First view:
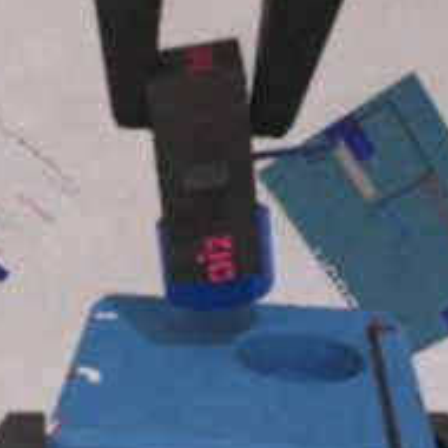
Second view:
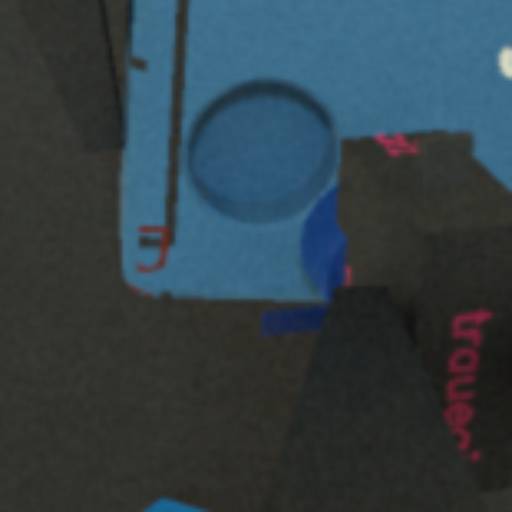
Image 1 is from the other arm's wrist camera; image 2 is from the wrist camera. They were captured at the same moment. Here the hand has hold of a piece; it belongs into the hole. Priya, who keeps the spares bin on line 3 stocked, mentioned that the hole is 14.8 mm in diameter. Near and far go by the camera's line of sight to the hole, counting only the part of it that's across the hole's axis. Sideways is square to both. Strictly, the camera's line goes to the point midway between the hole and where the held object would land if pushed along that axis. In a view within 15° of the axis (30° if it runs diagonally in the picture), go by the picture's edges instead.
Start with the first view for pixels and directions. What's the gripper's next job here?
Swing the piece's rear end 9.9° right, pivoting on its tip. Shift the piece 10 mm right and 5 mm closer to the camera. Then slide it straight in.
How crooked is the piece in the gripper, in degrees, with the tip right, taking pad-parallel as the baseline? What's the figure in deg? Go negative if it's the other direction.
12.2
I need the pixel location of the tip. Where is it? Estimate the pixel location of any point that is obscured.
(219, 290)
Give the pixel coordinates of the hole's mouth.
(299, 352)
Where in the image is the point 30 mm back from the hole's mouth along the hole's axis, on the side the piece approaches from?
(332, 88)
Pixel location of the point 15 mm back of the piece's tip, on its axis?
(206, 167)
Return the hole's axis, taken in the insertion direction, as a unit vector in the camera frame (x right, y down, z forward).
[0.01, 0.88, 0.48]
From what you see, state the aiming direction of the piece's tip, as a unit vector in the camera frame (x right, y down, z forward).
[0.18, 0.88, 0.44]
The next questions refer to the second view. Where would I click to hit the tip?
(363, 234)
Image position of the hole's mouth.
(263, 157)
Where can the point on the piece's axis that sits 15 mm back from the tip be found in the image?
(418, 303)
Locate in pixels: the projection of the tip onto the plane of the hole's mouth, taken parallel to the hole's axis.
(355, 214)
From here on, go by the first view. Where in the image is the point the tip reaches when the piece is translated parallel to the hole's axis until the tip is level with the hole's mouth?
(216, 327)
